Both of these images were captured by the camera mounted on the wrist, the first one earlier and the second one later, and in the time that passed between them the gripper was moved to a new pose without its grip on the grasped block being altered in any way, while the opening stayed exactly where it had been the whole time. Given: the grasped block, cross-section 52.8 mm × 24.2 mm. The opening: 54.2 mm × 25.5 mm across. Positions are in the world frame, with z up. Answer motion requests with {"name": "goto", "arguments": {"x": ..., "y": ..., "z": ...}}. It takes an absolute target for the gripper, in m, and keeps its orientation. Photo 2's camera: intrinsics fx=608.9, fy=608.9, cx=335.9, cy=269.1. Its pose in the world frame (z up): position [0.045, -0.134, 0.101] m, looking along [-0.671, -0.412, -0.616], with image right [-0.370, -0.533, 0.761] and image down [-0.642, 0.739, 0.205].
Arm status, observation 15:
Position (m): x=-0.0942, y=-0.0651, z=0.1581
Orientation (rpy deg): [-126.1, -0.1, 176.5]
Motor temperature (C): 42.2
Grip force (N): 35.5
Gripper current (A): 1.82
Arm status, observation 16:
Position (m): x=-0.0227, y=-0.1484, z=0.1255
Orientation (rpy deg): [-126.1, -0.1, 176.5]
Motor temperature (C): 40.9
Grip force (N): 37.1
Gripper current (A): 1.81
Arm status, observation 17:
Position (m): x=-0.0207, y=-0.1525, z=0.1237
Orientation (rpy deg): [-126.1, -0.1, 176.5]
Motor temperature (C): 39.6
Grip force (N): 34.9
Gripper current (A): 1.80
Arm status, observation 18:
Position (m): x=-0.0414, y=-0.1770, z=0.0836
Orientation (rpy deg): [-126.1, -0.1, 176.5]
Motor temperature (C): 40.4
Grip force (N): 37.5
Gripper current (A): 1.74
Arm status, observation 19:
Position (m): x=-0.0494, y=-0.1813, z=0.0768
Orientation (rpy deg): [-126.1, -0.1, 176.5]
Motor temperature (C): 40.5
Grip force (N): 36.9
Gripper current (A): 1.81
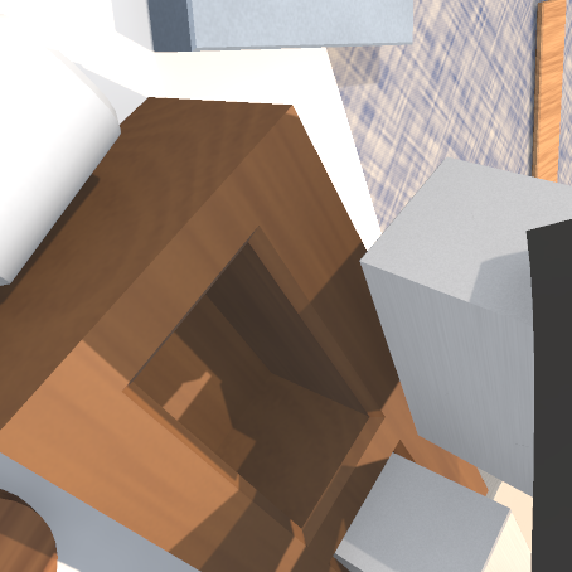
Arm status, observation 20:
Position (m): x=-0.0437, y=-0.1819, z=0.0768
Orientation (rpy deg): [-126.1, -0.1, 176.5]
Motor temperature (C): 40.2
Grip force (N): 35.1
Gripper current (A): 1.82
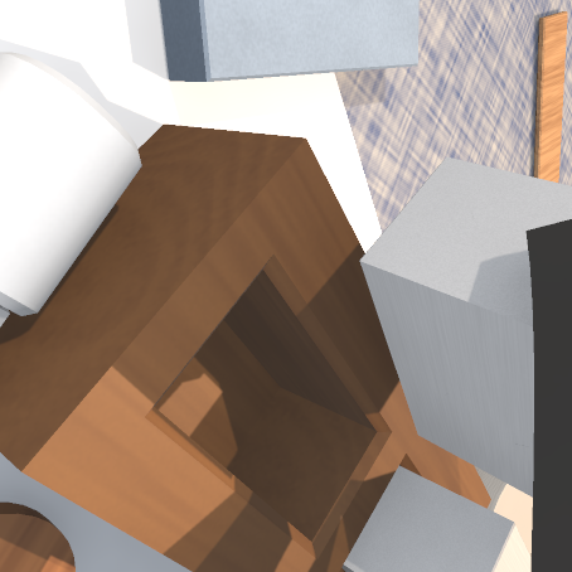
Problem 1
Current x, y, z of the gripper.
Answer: x=-0.0437, y=-0.1819, z=0.0768
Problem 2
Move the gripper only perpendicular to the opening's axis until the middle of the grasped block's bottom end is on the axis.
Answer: {"name": "goto", "arguments": {"x": -0.0446, "y": -0.1533, "z": 0.0768}}
